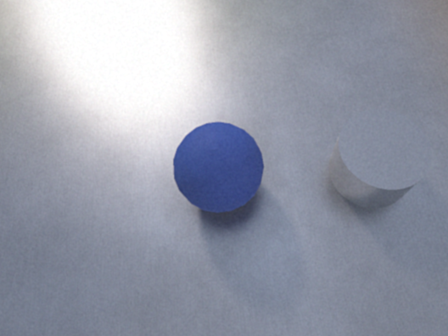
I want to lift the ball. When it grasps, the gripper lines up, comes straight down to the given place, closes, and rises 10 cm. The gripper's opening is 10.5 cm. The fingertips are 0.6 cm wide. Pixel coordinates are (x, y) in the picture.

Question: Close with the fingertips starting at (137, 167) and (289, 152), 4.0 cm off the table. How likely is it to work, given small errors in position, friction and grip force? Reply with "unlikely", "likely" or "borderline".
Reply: likely
